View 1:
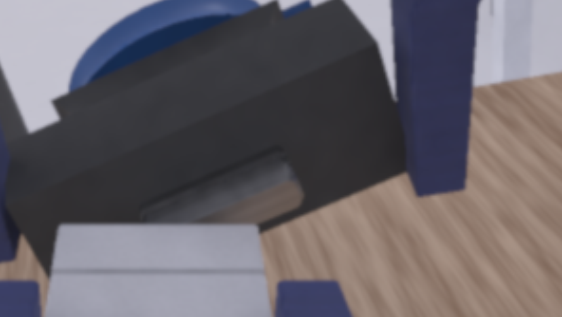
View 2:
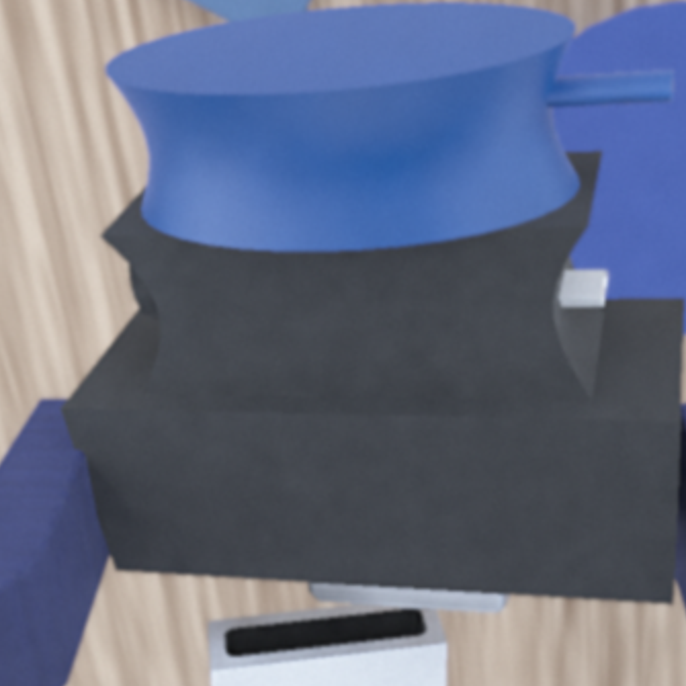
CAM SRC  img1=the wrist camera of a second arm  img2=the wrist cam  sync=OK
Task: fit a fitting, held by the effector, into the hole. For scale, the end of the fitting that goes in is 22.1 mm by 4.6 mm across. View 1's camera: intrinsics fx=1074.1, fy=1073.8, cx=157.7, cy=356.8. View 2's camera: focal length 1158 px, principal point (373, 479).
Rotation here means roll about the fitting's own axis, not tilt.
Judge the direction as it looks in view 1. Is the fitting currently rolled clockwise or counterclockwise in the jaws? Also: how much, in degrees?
12° counterclockwise

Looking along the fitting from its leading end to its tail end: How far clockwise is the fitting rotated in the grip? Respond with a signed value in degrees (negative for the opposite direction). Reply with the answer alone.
-12

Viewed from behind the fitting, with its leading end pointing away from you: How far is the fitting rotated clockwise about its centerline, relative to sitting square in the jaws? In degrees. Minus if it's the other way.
+12

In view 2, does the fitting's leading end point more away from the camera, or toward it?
away

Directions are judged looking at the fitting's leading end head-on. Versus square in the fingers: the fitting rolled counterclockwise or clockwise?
counterclockwise

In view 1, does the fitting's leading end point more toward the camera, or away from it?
toward
